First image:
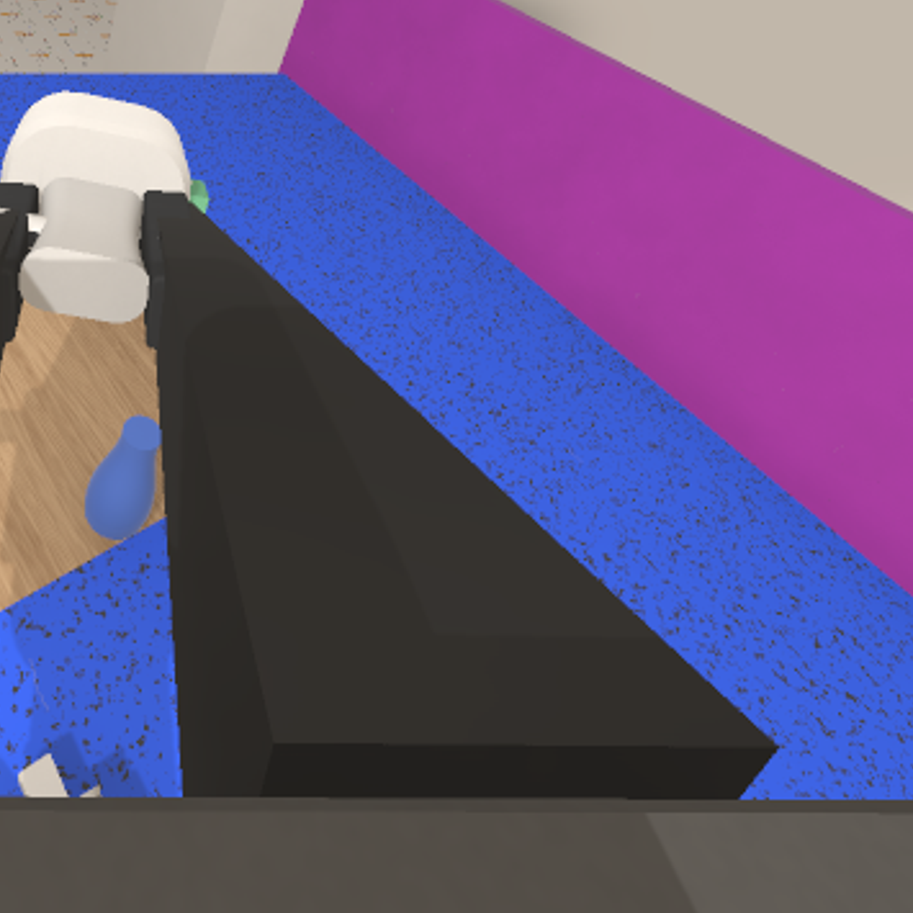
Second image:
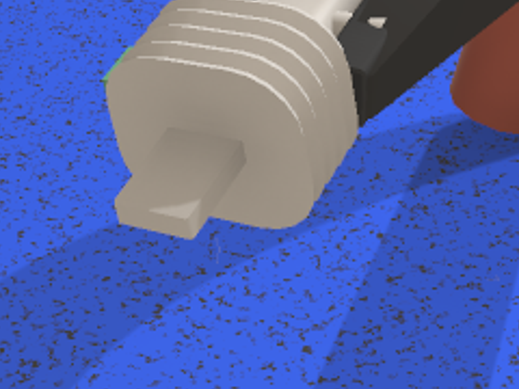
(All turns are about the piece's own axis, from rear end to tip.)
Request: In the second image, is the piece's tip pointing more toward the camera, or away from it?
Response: Toward

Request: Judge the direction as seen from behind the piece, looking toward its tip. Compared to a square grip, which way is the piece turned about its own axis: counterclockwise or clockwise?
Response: Clockwise

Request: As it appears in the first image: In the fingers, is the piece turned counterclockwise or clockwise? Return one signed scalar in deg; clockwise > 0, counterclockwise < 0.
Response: 8

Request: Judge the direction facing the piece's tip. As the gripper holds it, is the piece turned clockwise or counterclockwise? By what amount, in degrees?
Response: 8° counterclockwise
